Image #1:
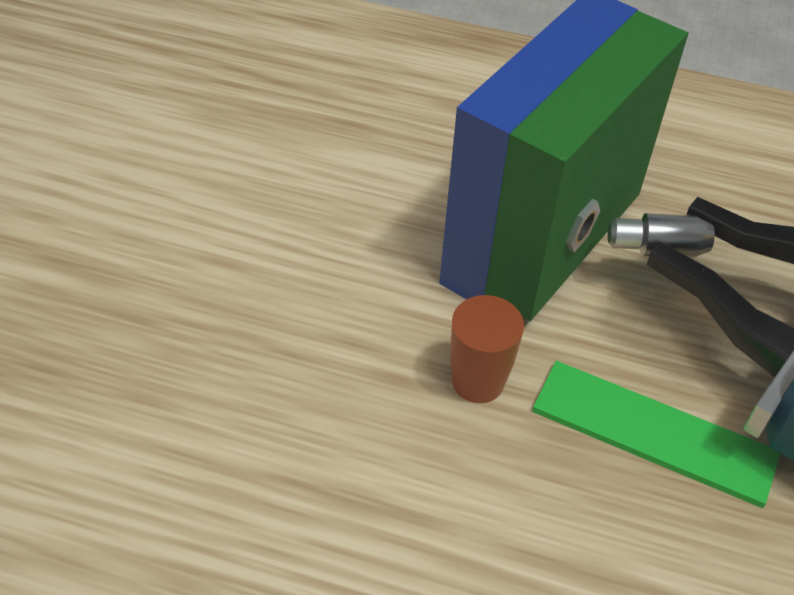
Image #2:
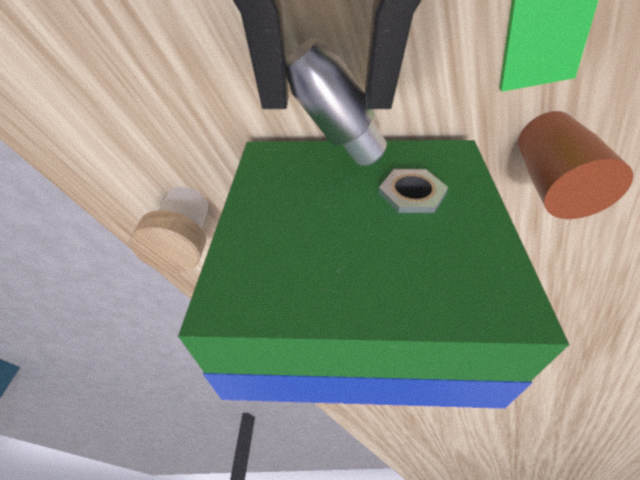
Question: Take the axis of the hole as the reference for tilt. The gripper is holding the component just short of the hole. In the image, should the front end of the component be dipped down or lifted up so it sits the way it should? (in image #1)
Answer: up
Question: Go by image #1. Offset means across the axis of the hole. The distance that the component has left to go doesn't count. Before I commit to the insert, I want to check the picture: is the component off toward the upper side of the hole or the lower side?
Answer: It's off toward the upper side in the picture.
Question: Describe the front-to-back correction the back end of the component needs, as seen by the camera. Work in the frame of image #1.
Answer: Leaning toward the camera
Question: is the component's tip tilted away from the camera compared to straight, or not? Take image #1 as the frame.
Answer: no
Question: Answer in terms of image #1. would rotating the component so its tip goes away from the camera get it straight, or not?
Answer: yes
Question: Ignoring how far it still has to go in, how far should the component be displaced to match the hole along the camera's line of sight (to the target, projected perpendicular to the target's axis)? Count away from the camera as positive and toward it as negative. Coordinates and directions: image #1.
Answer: -17 mm
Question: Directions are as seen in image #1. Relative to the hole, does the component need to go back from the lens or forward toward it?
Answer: Forward toward the lens, 17 mm.
